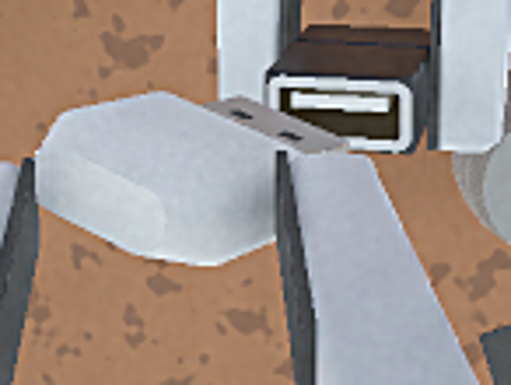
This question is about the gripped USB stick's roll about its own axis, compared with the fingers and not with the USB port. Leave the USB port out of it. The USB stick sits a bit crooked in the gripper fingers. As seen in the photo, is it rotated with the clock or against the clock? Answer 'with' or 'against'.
with

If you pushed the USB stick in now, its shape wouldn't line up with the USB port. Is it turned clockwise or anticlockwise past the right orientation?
It's turned clockwise past it.

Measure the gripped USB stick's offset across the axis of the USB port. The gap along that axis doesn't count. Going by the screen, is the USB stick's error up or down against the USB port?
The error is up on the screen.

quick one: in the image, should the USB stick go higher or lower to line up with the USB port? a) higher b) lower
b

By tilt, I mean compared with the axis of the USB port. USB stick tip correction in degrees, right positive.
-16

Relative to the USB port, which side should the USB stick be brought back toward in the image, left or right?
Right

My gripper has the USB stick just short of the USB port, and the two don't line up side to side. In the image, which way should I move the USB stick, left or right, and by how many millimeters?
Right, 2.4 mm

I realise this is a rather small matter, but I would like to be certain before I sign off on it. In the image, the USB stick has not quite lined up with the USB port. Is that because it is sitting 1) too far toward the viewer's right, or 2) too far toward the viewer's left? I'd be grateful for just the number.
2

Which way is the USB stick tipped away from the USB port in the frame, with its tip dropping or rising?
dropping

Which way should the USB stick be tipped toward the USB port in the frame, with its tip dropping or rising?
rising
